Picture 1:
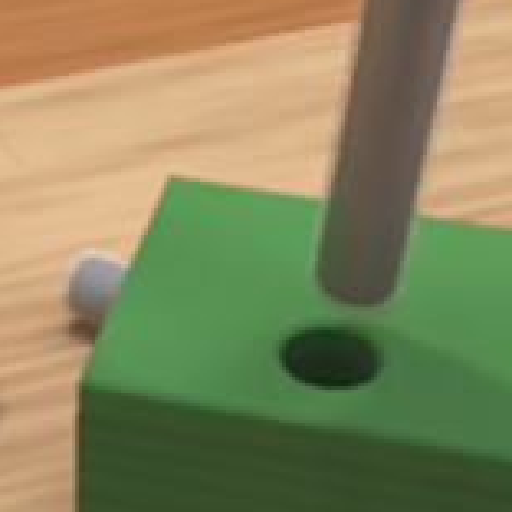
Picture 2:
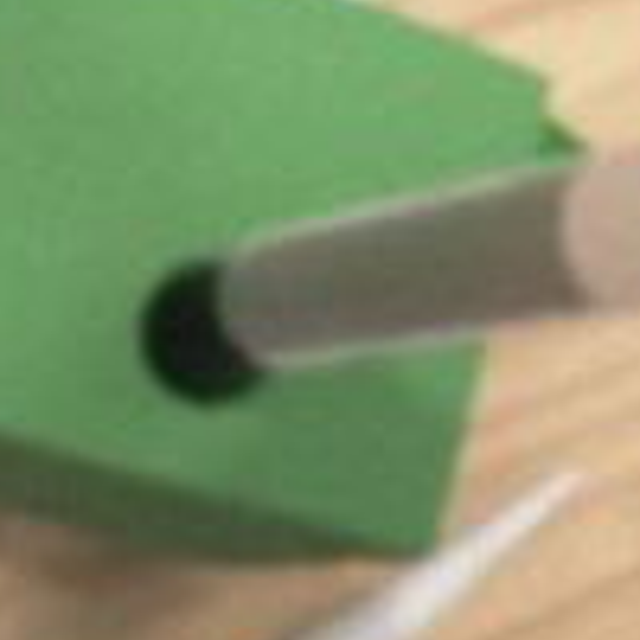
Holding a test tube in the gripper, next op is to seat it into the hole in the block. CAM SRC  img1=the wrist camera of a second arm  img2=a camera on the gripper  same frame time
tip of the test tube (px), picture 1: (353, 290)
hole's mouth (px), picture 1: (330, 353)
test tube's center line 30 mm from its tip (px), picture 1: (404, 39)
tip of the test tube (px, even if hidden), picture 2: (276, 298)
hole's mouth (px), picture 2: (212, 333)
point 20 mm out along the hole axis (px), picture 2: (326, 305)
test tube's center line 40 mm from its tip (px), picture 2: (587, 238)
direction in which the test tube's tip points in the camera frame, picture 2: [-0.67, 0.16, 0.73]
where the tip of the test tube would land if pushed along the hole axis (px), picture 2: (240, 307)
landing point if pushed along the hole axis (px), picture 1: (347, 341)

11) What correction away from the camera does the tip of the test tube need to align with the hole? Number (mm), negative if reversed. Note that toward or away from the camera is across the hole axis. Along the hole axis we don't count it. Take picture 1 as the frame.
-2

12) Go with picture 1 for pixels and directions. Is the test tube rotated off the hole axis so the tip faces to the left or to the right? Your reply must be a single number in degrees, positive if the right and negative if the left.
-4

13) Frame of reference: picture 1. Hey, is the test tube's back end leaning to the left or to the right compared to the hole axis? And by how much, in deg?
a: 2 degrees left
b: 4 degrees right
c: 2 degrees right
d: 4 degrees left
b
